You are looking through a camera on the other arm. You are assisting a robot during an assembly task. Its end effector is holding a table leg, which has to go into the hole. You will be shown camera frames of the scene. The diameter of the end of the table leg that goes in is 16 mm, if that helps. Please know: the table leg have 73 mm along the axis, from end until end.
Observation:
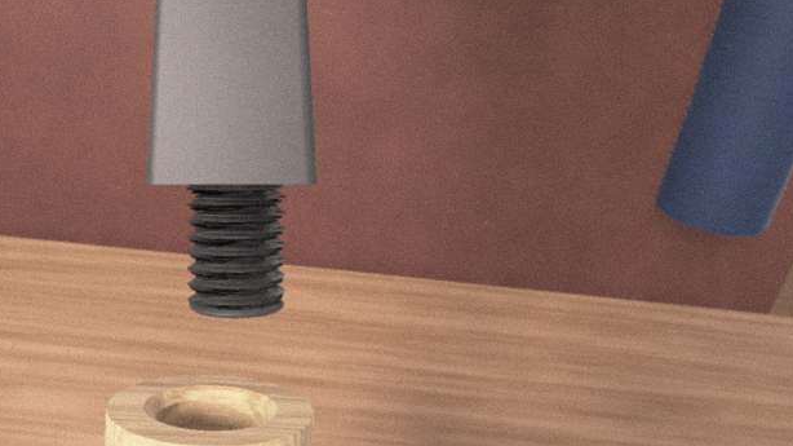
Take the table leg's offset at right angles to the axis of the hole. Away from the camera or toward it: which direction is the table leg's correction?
Toward the camera.

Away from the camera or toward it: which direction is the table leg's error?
Away from the camera.

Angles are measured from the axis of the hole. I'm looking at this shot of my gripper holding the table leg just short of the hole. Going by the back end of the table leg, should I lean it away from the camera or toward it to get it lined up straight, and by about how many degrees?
Away from the camera, 1.5°

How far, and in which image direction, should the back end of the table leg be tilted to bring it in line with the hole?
2.6° to the right

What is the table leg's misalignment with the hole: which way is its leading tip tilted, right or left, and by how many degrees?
Right, 2.6 degrees
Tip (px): (236, 307)
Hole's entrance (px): (210, 406)
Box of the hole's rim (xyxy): [155, 388, 264, 426]
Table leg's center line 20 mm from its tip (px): (236, 183)
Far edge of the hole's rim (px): (212, 388)
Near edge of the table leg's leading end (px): (236, 318)
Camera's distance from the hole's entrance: 11.5 cm
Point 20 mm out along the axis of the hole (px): (215, 277)
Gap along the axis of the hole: 13.9 mm
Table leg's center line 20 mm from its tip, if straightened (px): (241, 183)
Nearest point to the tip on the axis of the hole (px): (214, 317)
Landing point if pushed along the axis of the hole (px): (233, 390)
